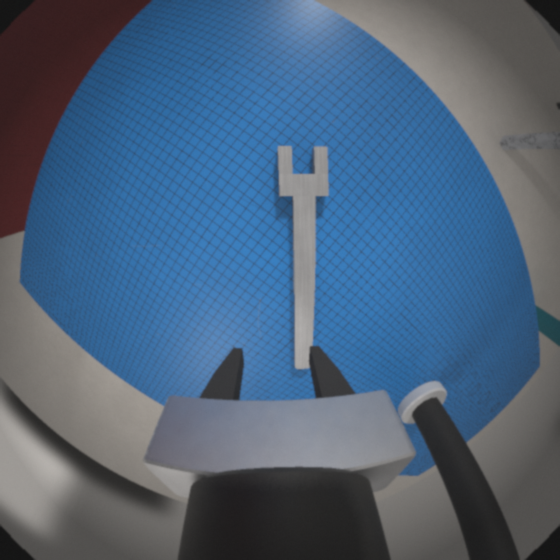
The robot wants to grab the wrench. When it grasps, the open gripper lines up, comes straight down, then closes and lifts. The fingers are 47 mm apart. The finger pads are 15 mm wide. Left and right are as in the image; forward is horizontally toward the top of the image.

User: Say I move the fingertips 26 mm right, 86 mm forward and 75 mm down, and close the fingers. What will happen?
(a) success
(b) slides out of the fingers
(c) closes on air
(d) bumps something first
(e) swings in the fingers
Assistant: a

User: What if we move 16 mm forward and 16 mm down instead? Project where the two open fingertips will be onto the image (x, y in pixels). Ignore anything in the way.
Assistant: [243, 324] and [307, 323]

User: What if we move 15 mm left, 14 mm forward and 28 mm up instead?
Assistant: [211, 365] and [290, 365]
